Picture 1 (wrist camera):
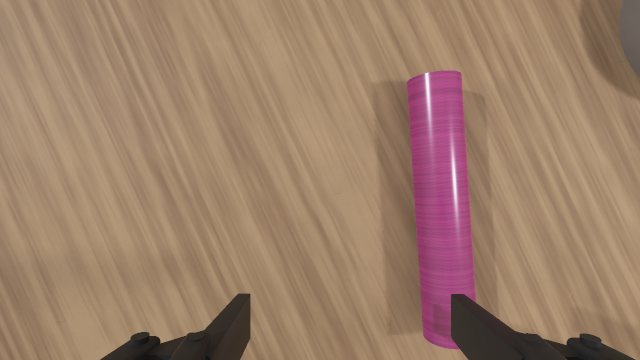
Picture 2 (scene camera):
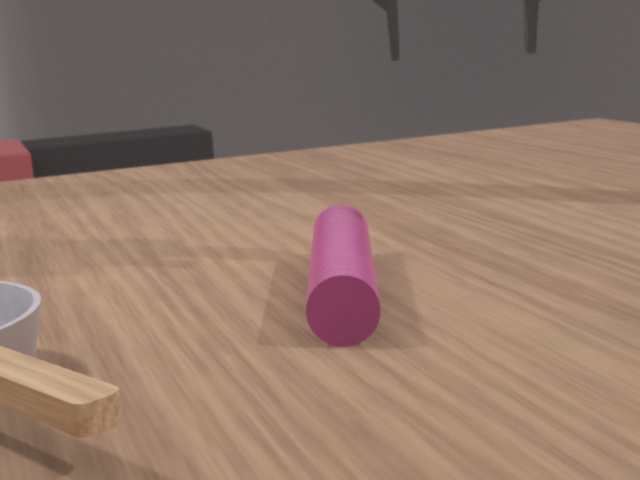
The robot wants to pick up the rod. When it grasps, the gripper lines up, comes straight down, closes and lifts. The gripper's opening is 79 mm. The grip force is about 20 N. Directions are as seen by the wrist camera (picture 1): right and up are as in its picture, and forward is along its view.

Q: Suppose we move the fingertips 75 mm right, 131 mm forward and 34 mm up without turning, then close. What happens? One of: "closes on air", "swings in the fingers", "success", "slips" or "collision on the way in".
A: success

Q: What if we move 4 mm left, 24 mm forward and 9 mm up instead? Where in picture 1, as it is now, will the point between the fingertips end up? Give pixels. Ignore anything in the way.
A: (337, 275)
